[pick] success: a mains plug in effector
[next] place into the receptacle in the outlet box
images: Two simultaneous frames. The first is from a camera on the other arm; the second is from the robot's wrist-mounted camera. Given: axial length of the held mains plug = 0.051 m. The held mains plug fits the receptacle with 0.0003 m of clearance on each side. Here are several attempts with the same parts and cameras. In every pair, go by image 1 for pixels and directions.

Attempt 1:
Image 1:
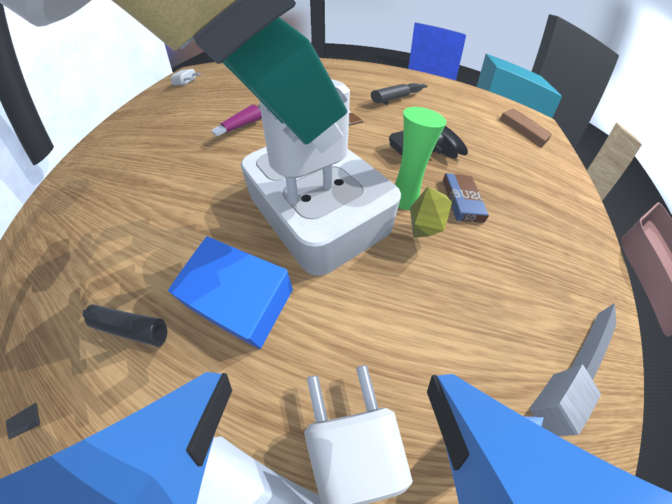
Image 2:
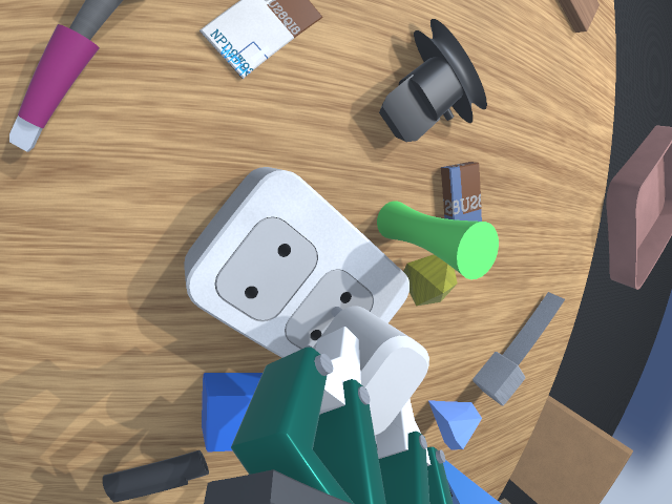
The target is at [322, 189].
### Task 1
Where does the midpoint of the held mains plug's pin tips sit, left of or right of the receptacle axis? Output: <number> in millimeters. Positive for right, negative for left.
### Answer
-5.6
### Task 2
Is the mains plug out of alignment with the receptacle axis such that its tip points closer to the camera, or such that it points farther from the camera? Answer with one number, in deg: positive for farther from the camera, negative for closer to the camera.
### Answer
-5.7
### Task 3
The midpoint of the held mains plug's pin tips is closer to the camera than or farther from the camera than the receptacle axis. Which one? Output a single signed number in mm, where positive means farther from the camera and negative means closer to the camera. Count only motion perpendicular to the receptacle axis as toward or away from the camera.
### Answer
-3.6
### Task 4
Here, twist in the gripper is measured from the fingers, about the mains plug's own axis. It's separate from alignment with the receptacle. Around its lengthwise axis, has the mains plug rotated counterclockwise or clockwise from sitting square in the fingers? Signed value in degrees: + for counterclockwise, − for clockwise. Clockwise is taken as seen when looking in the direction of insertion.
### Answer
9.3
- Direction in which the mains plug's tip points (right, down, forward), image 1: [-0.01, 0.63, 0.77]

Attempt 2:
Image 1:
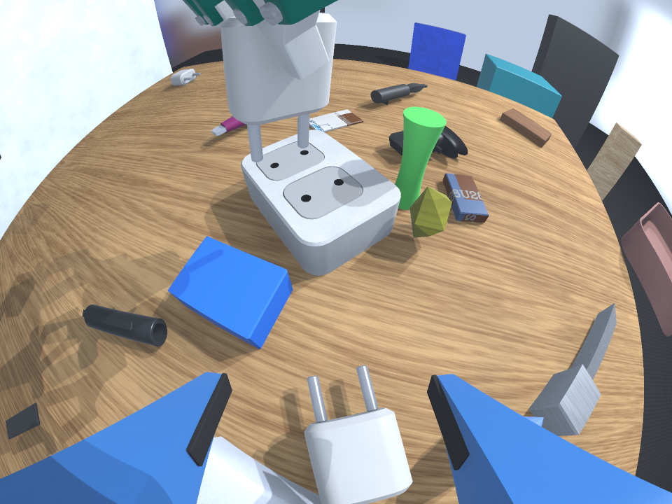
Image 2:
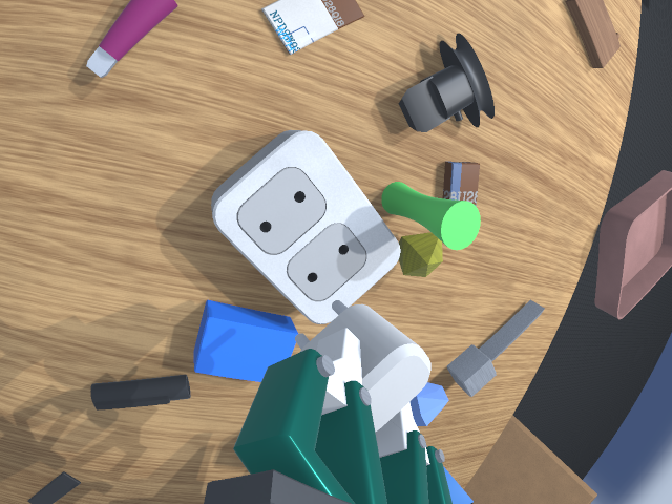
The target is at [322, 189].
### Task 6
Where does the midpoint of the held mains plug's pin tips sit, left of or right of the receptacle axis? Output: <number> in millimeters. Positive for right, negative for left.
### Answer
-15.9
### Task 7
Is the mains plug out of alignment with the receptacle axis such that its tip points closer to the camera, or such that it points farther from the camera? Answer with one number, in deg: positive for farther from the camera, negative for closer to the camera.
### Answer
-1.2
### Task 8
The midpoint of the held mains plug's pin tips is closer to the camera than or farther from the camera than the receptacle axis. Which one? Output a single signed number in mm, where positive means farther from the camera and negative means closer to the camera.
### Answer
-8.3
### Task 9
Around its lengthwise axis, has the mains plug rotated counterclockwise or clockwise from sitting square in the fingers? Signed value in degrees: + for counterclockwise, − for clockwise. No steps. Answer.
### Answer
-3.1
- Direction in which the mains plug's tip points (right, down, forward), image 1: [-0.10, 0.58, 0.81]

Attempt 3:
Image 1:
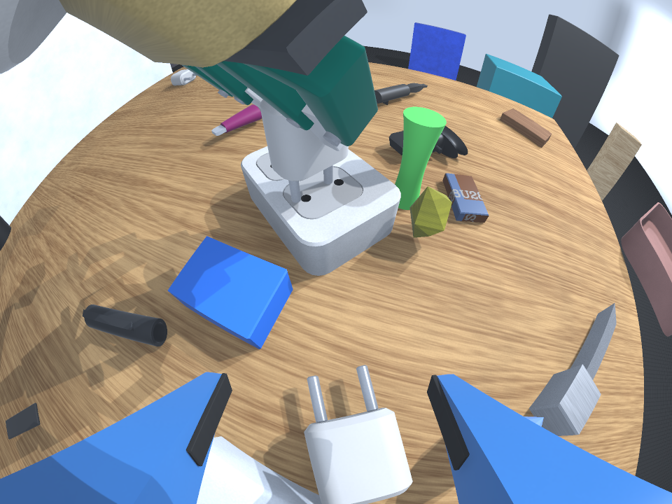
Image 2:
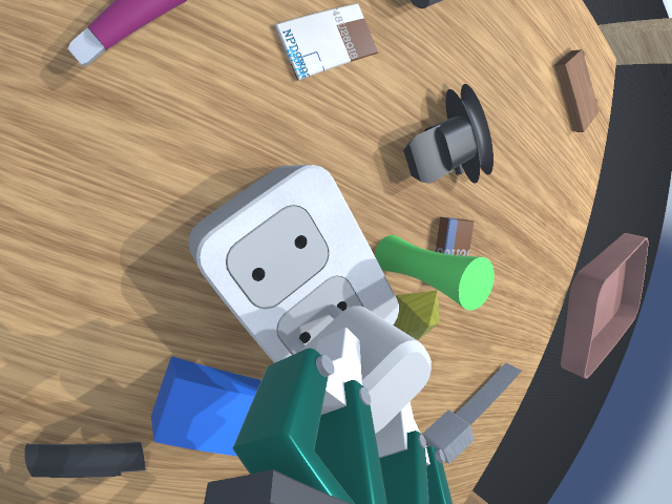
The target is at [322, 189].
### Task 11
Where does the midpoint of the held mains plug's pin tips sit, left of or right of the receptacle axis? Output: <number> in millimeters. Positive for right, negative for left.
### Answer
-4.8
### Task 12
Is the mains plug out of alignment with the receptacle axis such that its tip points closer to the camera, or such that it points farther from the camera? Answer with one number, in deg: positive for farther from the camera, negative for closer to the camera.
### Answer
1.5
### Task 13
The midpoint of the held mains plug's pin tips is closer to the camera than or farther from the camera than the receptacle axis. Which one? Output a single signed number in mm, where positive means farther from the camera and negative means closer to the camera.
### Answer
-0.3
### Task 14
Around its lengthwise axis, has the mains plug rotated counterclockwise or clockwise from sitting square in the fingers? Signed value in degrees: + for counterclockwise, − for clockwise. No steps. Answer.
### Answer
-5.3
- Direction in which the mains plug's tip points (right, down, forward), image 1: [-0.01, 0.53, 0.85]

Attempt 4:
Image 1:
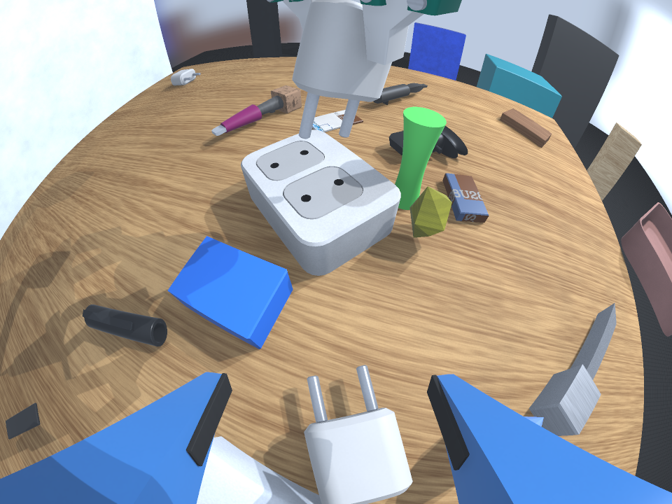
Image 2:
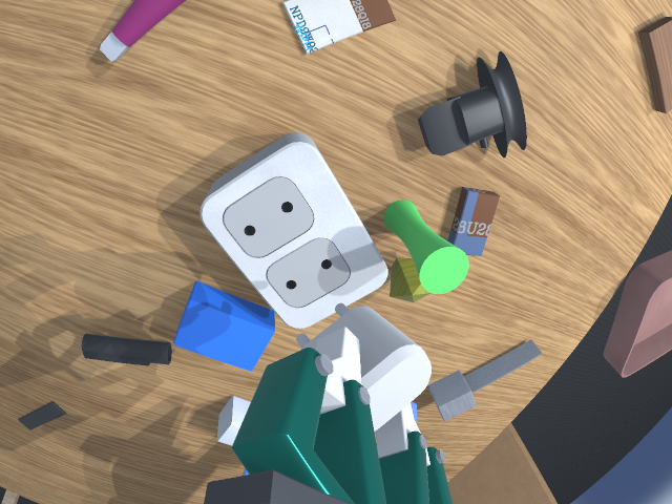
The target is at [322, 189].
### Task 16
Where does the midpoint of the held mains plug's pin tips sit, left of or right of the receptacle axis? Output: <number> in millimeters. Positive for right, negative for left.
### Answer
1.8
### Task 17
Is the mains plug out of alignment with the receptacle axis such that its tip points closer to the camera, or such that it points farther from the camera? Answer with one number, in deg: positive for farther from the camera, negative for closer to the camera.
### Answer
-11.1
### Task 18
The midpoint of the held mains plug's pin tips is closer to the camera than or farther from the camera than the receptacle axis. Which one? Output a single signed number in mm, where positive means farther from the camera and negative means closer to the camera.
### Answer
-3.1
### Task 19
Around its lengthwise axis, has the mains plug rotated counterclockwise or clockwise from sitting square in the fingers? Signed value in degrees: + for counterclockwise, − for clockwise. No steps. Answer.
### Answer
-7.6
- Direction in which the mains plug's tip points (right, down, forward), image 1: [-0.24, 0.69, 0.68]
